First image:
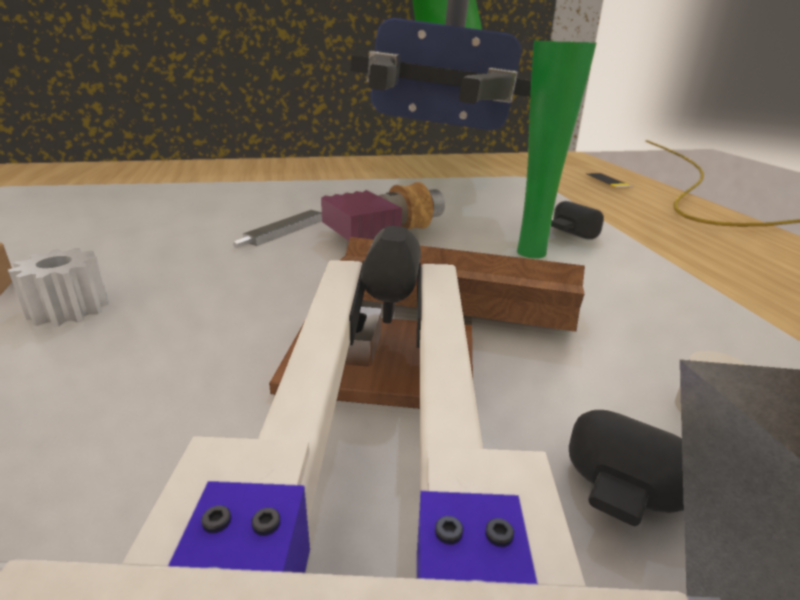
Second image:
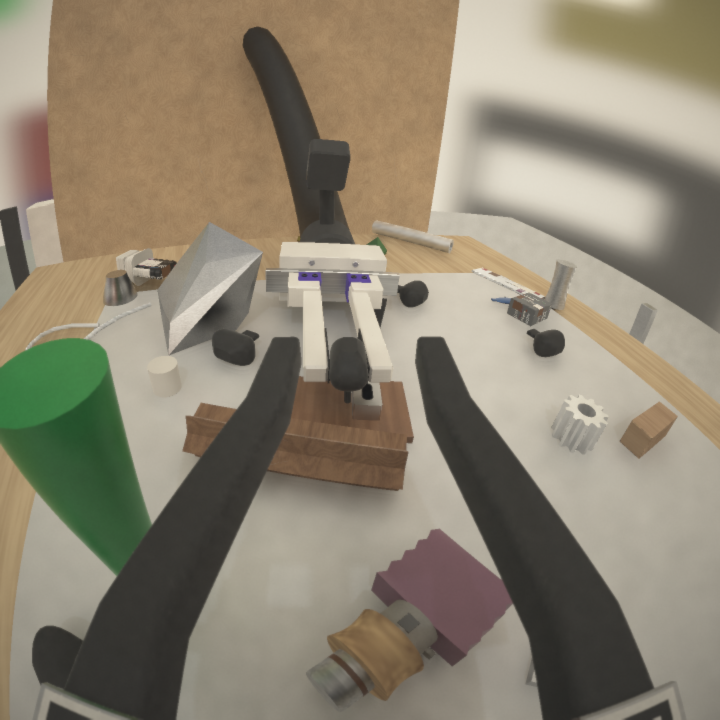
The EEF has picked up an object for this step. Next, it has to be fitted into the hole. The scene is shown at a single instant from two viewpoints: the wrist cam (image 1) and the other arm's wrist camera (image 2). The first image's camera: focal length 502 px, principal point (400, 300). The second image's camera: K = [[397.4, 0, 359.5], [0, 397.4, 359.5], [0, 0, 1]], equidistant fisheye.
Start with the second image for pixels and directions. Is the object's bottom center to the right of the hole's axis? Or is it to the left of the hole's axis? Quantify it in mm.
10 mm left
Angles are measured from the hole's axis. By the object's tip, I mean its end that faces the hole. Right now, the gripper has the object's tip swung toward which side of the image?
Right
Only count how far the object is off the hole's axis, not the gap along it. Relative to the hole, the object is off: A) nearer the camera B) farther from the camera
A
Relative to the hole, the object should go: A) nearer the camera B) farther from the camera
B
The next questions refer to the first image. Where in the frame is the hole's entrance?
(356, 322)
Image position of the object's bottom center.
(388, 315)
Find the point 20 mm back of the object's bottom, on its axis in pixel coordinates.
(392, 267)
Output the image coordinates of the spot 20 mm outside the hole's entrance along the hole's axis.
(355, 273)
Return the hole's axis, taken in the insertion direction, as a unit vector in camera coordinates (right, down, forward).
[-0.03, 0.88, 0.47]
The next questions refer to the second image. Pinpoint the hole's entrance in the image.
(367, 391)
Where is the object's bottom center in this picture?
(347, 396)
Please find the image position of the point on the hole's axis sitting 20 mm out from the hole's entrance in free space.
(371, 361)
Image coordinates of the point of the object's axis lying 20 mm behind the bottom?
(348, 366)
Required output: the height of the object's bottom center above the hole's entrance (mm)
1
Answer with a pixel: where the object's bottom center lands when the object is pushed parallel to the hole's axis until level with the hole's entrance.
(347, 397)
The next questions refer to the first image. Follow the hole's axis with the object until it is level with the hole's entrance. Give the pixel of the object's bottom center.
(388, 316)
